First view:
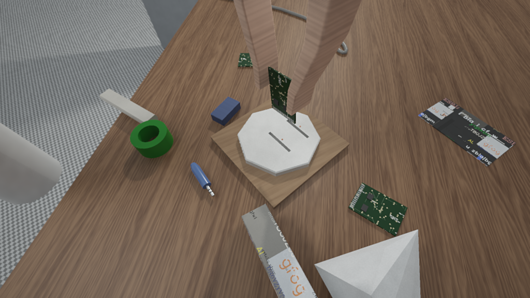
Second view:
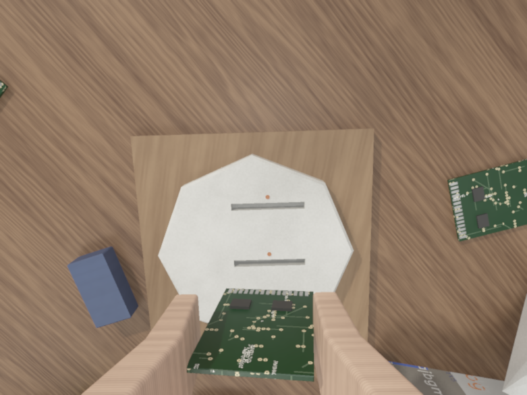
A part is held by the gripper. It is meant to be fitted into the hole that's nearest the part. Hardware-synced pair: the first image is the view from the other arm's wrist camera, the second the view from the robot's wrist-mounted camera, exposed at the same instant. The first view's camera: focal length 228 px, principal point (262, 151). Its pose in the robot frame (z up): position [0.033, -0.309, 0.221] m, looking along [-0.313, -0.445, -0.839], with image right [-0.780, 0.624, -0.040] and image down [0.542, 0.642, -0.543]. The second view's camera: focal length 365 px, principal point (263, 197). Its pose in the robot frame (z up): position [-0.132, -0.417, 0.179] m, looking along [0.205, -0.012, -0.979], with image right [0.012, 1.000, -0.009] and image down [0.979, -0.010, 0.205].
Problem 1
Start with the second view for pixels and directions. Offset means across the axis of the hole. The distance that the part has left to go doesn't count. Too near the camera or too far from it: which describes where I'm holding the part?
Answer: Too near the camera.

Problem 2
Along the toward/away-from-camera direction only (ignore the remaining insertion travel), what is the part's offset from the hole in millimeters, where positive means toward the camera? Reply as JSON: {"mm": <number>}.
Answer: {"mm": 4.5}

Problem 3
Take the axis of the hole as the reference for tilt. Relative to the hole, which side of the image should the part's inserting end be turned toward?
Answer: Left

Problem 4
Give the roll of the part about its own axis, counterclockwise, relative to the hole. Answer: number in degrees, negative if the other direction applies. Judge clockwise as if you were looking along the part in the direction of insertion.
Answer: -1
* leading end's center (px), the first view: (283, 115)
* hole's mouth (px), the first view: (279, 141)
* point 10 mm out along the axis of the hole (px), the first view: (279, 136)
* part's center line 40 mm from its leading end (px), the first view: (281, 79)
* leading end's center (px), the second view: (269, 291)
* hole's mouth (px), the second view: (269, 262)
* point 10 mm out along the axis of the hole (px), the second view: (269, 271)
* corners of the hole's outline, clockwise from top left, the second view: (233, 260), (305, 258), (305, 265), (234, 266)
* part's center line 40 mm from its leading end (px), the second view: (251, 360)
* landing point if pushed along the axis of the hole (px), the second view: (268, 253)
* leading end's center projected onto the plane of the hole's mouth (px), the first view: (282, 139)

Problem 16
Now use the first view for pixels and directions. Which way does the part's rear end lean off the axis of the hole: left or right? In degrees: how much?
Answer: left, 5°
